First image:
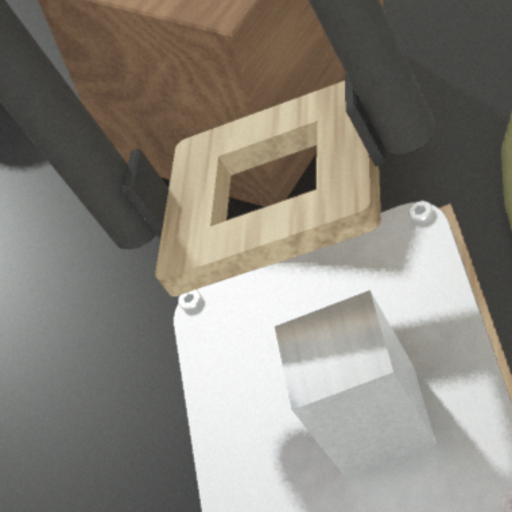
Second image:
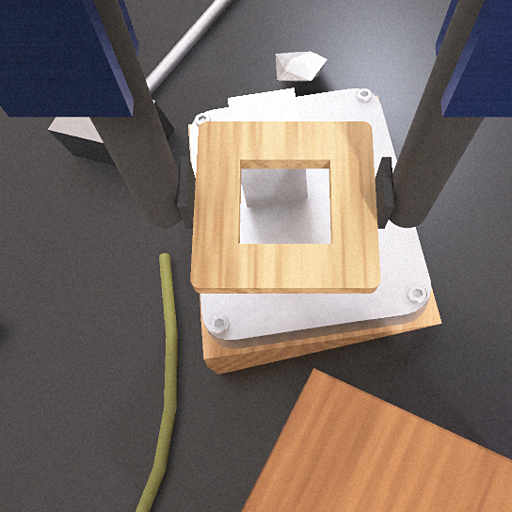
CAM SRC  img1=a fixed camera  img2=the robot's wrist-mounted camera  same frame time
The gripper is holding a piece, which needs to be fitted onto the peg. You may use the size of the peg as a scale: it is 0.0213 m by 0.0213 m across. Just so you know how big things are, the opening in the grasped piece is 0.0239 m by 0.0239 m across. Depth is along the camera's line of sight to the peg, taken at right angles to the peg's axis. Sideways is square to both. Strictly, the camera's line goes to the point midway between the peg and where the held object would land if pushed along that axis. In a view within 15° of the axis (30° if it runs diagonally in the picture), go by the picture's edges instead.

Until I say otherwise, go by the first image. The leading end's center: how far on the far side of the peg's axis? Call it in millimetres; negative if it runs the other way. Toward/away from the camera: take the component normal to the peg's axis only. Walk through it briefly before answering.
The first image: leading end at [277, 191], peg at [331, 348]
The second image: leading end at [285, 209], peg at [264, 118]
Let g be the gap along the axis, d the offset away from the first image's camera, and s the offset to the right in the first image
s ≈ 7.8 mm
In the first image it looks 34.3 mm out along the axis: 0.62 g + 0.78 d - 0.02 s = 34.3
In the second image it looks -24.4 mm out along the axis: 0.67 g - 0.72 d - 0.18 s = -24.4
Solving: g = 7.1 mm, d = 38.5 mm
So: 38.5

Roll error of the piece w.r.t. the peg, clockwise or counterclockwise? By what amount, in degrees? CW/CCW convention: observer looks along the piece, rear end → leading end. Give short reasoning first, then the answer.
Across its leading end, its midline runs from [179, 225] to [378, 156]
Matched to the peg, that would run from [179, 235] to [377, 147]
So it's rolled about 8° clockwise
So: clockwise, 8 degrees

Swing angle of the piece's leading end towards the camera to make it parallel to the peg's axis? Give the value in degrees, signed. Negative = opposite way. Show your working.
If it were straight, the piece would be seen about 46° from end-on
It's seen about 57° from end-on
Its rear end leans 57 - 46 = 11° farther from the camera, so its leading end points closer to the camera
So: -11

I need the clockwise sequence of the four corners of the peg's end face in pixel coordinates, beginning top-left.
[273, 326], [370, 289], [393, 372], [291, 410]

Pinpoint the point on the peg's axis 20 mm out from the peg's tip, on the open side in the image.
[294, 292]

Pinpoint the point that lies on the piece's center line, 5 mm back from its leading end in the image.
[266, 174]

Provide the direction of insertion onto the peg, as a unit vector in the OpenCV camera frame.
[0.23, 0.50, 0.84]

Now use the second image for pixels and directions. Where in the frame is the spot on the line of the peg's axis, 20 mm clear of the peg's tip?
[257, 69]

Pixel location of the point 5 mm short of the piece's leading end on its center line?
[285, 201]

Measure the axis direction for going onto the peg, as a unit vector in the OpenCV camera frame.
[0.08, 0.49, 0.87]

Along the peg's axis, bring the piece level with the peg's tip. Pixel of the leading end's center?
[287, 222]

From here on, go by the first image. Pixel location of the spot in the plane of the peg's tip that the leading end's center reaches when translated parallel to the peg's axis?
[289, 211]
